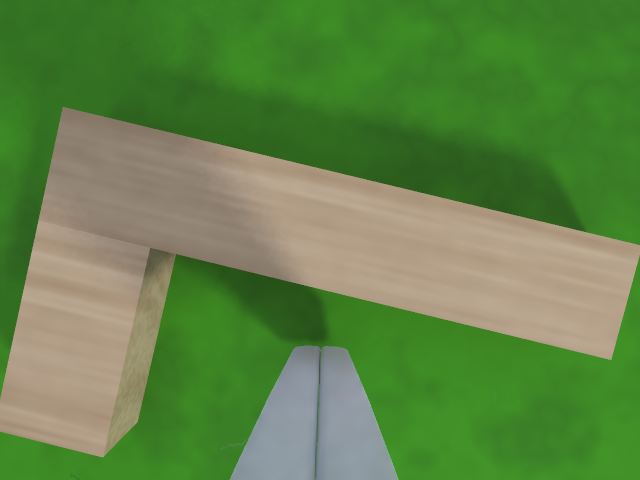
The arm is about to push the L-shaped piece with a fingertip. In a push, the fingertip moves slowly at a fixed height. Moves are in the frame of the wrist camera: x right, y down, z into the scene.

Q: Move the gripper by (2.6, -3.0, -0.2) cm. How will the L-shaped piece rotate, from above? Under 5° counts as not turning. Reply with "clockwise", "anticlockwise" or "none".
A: anticlockwise

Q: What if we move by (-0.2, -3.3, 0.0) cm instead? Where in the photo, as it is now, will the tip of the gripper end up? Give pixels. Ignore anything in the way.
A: (313, 223)

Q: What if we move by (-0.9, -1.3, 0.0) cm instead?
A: (284, 304)
